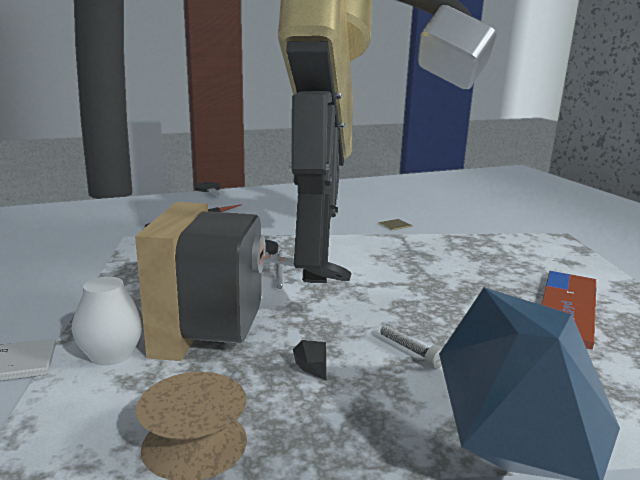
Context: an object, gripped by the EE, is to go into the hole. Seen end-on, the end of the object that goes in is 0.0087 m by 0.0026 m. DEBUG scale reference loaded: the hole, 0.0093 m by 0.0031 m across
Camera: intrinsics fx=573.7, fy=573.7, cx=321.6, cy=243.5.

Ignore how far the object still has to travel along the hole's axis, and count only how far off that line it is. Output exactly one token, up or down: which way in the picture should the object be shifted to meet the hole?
up
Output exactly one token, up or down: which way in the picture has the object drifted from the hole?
down
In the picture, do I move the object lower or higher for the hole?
Move it higher in the picture.
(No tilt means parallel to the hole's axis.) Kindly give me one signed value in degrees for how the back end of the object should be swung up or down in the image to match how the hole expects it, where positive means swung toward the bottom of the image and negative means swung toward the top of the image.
-7.0°
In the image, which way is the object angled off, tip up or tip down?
Tip up
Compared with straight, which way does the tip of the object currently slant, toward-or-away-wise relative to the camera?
Away from the camera
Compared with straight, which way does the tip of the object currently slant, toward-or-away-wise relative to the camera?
Away from the camera
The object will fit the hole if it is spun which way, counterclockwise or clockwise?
counterclockwise
